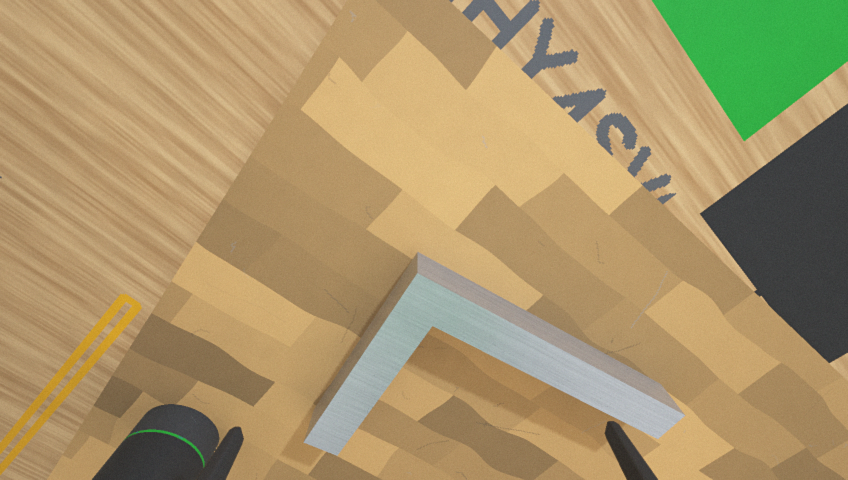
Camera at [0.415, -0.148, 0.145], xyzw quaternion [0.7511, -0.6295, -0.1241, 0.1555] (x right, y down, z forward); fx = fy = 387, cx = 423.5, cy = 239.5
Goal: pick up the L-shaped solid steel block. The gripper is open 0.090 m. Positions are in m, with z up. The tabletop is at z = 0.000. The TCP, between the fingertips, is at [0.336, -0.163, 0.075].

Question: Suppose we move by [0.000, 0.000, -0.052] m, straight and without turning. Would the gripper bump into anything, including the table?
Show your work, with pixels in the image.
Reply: Path of the gripper's tip: [424, 430] to [423, 312]
Height above the table: 0.075 m to 0.023 m
Nothing is in the way.
Answer: No.

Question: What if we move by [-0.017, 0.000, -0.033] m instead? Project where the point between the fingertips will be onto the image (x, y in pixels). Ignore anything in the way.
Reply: [414, 385]

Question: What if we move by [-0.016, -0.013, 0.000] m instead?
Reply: [463, 478]
